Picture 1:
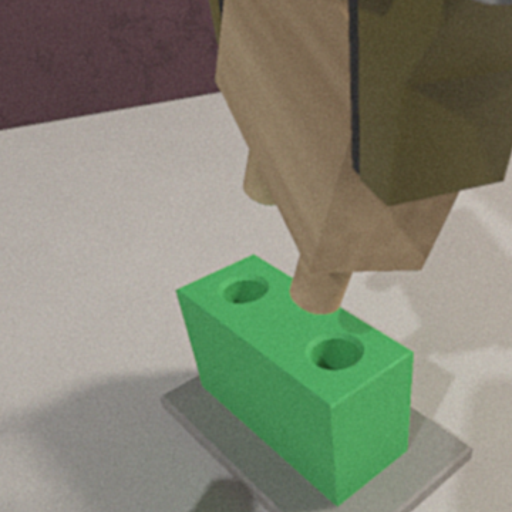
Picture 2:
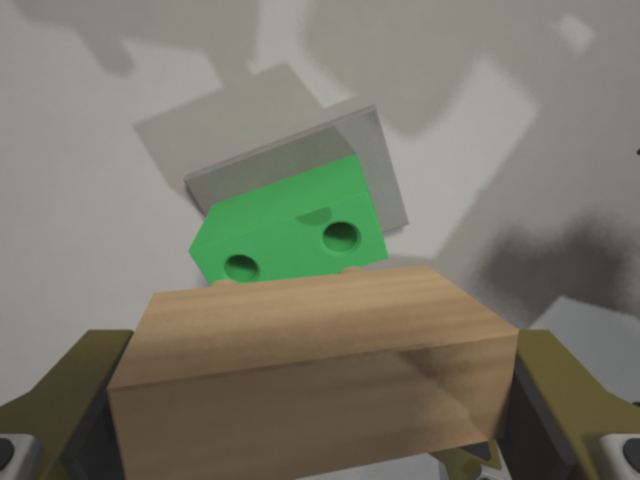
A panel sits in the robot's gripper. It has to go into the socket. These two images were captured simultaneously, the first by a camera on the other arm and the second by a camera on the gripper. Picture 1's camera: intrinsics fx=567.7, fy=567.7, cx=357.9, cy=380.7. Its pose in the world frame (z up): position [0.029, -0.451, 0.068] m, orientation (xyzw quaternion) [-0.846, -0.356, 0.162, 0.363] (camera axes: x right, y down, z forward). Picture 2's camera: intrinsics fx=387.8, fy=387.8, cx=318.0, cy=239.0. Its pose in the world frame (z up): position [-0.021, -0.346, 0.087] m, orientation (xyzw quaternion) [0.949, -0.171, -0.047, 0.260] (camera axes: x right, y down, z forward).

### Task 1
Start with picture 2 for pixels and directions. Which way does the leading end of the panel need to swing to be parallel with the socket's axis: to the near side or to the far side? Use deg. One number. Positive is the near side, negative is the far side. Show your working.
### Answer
Leading end at x=290, y=289
30 mm back along its center line: x=316, y=363
If it were straight, that would be at x=279, y=402
The difference has a component of 34.2 px to the near side
At about 4.15 px/mm, that's 34.2 / 4.15 = 8.2 mm
Its back end leans asin(8.2 / 30) = 16° that way, so its leading end points to the far side
Answer: +16

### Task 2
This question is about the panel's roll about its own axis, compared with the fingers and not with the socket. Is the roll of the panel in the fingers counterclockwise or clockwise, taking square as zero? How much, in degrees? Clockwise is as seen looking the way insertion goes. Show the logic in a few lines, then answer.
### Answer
Across its leading end, its midline runs from x=205, y=298 to x=368, y=281
Square in the fingers, that would run from x=205, y=296 to x=368, y=283
So it's rolled about 2° counterclockwise
Answer: Counterclockwise, 2°

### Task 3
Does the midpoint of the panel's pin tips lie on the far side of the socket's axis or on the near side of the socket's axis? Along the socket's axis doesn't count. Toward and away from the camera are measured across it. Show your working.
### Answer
Picture 2: leading end at x=290, y=289, socket at x=288, y=255
Picture 1: leading end at x=288, y=242, socket at x=286, y=317
Let g be the gap along the axis, d the offset away from picture 2's camera, and s the offset to the right in picture 2
s ≈ 1.3 mm
In picture 2 it looks 7.9 mm out along the axis: 0.55 g + 0.84 d - 0.01 s = 7.9
In picture 1 it looks 13.4 mm out along the axis: 0.81 g - 0.07 d - 0.59 s = 13.4
Solving: g = 17.3 mm, d = -1.9 mm
Answer: Near side

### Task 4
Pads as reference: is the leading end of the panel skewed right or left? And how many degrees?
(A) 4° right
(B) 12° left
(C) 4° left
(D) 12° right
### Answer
B

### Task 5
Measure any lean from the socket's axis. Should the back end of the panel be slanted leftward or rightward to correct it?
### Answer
It should be slanted leftward.

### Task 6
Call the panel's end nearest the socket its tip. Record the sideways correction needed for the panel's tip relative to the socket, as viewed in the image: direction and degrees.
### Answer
Right, 10°

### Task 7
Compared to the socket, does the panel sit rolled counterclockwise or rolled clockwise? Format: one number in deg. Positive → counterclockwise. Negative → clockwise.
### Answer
-20

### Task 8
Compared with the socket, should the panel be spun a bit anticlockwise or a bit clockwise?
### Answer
anticlockwise

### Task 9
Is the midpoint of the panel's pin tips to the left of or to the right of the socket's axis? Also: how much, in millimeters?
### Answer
Right, 1.3 mm
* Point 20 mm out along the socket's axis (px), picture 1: x=274, y=227
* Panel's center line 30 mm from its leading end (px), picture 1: x=331, y=73
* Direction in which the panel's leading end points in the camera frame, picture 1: [-0.30, 0.63, 0.71]
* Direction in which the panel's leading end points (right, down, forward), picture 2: [-0.20, -0.27, 0.94]
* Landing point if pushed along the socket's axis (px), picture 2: x=294, y=249
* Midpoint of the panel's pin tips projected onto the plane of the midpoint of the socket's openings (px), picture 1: x=296, y=319

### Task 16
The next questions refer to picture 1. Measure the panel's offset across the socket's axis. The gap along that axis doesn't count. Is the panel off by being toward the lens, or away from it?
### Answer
Toward the lens, 1.0 mm.
